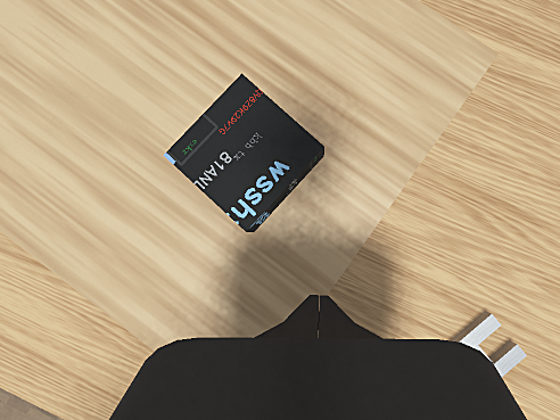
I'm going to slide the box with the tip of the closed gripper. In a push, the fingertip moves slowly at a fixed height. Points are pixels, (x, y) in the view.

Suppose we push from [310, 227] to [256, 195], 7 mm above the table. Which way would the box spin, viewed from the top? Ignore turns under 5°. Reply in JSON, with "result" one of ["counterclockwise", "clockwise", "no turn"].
{"result": "clockwise"}
